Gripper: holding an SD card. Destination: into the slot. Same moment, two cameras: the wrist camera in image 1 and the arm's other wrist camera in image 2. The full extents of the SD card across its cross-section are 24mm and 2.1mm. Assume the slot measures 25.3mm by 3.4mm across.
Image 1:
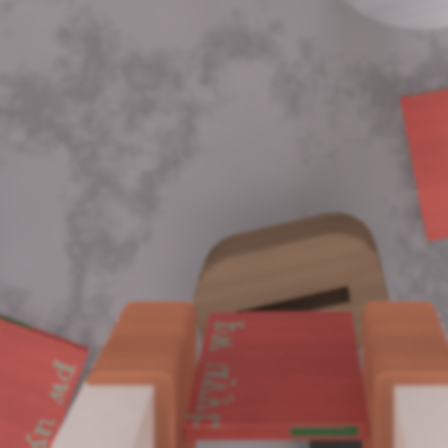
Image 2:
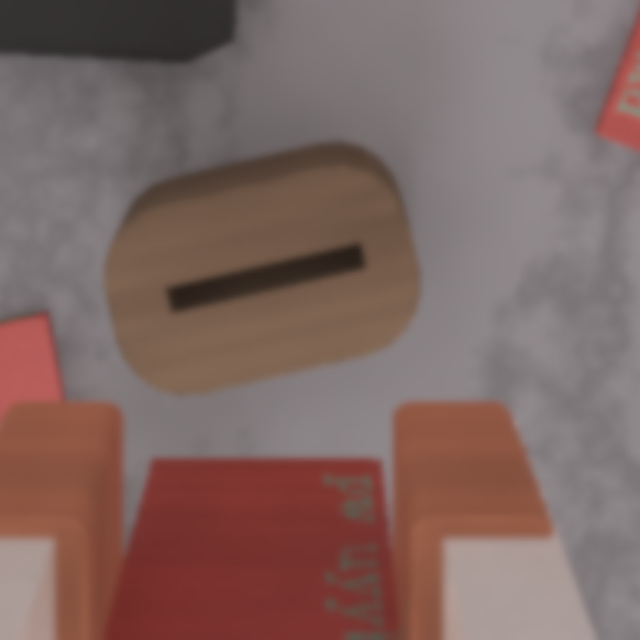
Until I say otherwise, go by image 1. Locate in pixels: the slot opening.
(289, 307)

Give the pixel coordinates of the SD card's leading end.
(280, 317)

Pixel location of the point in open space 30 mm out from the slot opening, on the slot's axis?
(285, 388)

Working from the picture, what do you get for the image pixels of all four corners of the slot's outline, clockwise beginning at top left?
(226, 313), (347, 285), (351, 301), (230, 329)

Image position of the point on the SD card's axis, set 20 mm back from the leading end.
(278, 382)

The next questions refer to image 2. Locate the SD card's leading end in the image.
(267, 466)

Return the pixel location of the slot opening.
(266, 278)

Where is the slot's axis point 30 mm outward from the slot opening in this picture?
(258, 378)

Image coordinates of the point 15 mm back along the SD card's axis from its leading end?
(260, 545)

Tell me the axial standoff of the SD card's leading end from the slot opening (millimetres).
27.0

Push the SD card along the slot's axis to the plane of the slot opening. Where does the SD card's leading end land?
(272, 361)

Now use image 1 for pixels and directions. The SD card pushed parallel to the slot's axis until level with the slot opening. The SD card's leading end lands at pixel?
(285, 256)

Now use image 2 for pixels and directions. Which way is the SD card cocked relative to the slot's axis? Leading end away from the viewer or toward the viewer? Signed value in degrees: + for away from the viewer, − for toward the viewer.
0.3

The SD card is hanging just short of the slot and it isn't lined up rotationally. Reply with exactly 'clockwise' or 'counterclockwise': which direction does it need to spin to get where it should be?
counterclockwise

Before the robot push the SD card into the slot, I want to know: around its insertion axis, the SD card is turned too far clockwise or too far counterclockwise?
Too far clockwise

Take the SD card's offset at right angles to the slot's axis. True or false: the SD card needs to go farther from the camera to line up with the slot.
False

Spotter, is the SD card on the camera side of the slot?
No

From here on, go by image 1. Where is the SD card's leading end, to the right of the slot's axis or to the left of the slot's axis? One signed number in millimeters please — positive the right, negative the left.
-1.4

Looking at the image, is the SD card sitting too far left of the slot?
Yes
